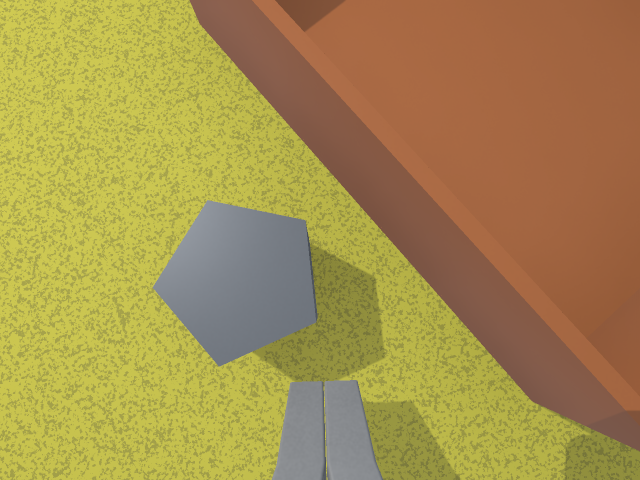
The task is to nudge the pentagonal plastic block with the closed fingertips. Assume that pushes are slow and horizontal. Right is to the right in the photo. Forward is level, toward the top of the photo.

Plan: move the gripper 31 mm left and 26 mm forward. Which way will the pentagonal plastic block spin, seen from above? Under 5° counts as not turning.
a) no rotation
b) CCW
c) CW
c

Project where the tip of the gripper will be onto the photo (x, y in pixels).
(206, 292)
